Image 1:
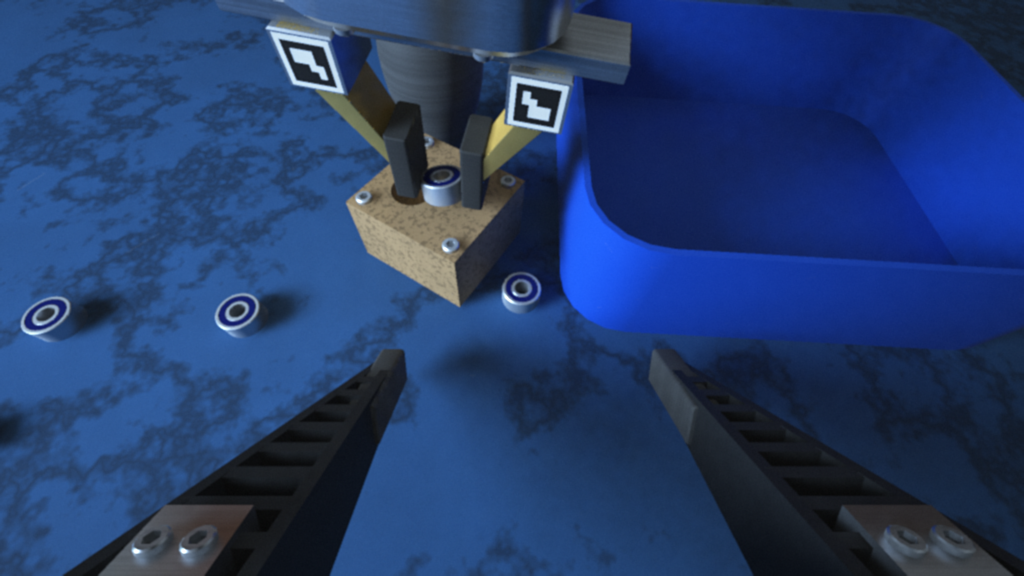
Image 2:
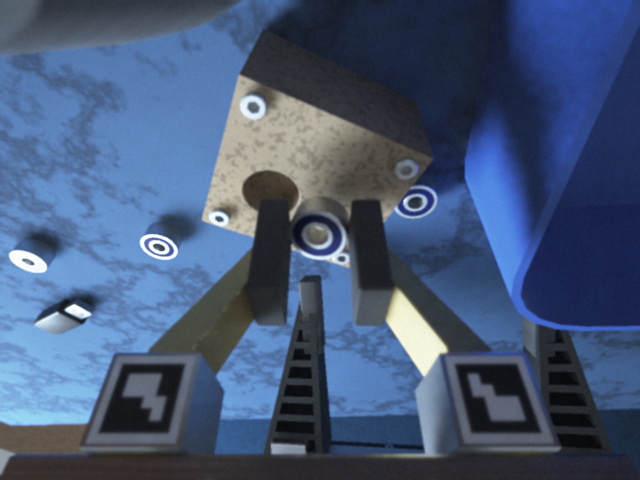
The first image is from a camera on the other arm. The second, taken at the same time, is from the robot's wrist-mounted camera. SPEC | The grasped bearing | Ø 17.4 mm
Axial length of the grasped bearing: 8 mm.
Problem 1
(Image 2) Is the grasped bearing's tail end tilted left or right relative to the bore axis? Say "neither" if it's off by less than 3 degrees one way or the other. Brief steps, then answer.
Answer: Leading end at [322, 221]
10 mm back along its center line: [316, 239]
If it were straight, that would be at [320, 244]
The difference has a component of 5.5 px left
At about 3.46 px/mm, that's 5.5 / 3.46 = 1.6 mm
Its tail end leans asin(1.6 / 10) = 9° that way, so its leading end points right
Answer: Left
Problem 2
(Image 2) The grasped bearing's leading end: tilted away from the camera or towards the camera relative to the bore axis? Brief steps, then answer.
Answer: If it were straight, the grasped bearing would be seen about 43° from end-on
It's seen about 33° from end-on
Its tail end leans 43 - 33 = 10° towards the camera, so its leading end points away from the camera
Answer: Away
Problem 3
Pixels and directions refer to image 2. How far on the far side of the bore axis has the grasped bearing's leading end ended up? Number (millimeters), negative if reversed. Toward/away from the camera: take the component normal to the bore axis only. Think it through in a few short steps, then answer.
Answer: Image 2: leading end at [322, 221], bore at [271, 194]
Image 1: leading end at [445, 193], bore at [412, 189]
Let g be the gap along the axis, d the offset away from image 2's camera, and s the offset to the right in image 2
s ≈ 16.8 mm
In image 2 it looks 4.2 mm out along the axis: 0.64 g + 0.76 d - 0.09 s = 4.2
In image 1 it looks -3.9 mm out along the axis: 0.72 g - 0.58 d - 0.39 s = -3.9
Solving: g = 5.8 mm, d = 2.6 mm
Answer: 2.6
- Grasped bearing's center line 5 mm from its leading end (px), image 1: [443, 183]
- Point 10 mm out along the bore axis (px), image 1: [408, 171]
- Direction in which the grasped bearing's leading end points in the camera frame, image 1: [0.06, 0.67, 0.74]
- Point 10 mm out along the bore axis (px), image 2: [266, 215]
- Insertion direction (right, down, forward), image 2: [0.05, -0.72, 0.70]
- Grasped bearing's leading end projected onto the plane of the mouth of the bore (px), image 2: [323, 208]
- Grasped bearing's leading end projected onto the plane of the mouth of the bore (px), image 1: [446, 203]
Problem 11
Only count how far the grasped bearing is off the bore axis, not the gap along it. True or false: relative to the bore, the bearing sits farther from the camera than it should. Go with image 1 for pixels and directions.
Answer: False
